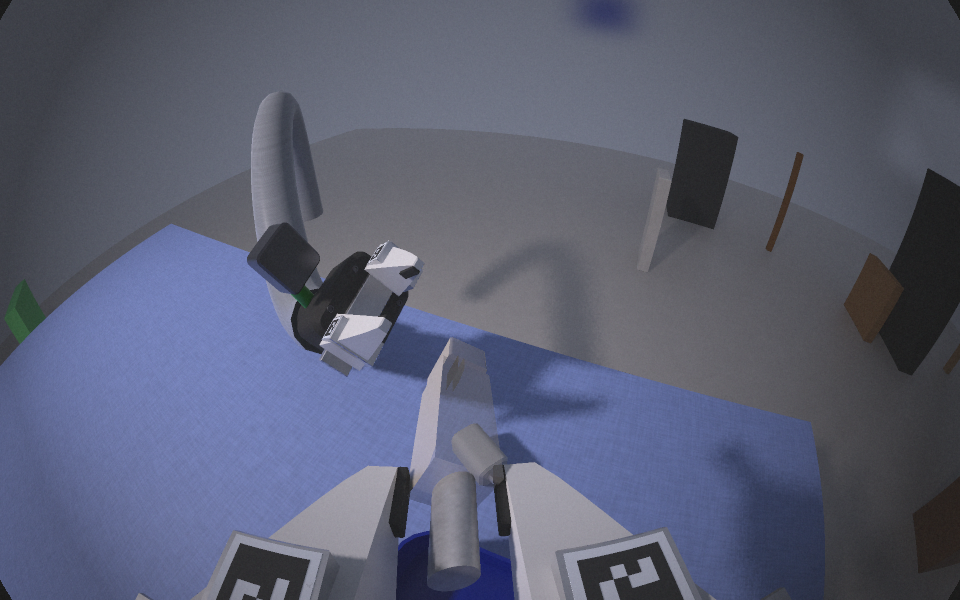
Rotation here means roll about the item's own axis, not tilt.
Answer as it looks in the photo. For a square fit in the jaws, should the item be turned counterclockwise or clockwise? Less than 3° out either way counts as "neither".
Counterclockwise
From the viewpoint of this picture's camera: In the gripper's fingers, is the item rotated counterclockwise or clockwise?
Clockwise
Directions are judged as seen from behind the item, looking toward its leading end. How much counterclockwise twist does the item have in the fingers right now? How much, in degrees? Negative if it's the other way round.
-29
